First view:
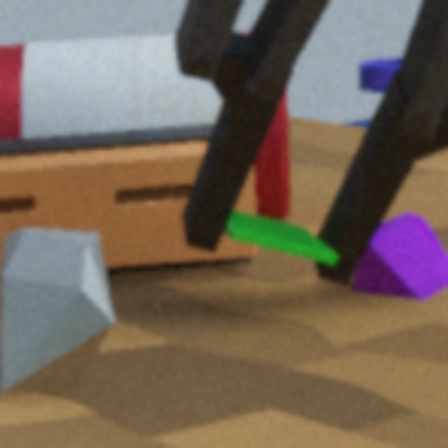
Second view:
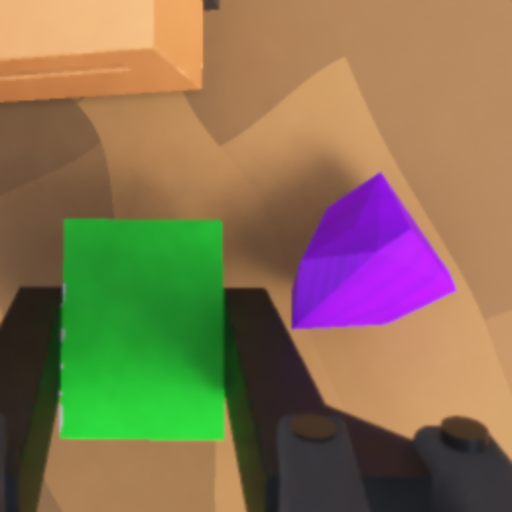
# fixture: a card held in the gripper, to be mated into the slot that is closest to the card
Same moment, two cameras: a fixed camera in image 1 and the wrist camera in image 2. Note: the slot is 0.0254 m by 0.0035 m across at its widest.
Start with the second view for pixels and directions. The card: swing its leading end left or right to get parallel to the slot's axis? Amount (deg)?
0°

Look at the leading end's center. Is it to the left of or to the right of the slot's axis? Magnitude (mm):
right, 15 mm

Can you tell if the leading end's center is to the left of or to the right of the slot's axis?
right

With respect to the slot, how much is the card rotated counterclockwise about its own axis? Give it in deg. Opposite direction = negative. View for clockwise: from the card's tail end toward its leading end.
-19

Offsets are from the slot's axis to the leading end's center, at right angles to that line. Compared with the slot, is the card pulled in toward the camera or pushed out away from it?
Pulled in
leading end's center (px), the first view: (253, 219)
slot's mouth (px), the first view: (169, 193)
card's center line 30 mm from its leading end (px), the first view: (282, 246)
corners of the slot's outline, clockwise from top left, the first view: (116, 190), (221, 182), (222, 196), (116, 204)
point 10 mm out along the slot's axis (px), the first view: (176, 200)
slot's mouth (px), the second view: (49, 73)
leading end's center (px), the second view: (143, 219)
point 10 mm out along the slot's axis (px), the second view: (46, 134)
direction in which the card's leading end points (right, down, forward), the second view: [0.01, -0.99, 0.17]
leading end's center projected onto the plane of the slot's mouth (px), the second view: (145, 71)
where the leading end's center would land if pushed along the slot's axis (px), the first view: (232, 201)

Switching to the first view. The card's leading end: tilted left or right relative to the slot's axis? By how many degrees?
0°
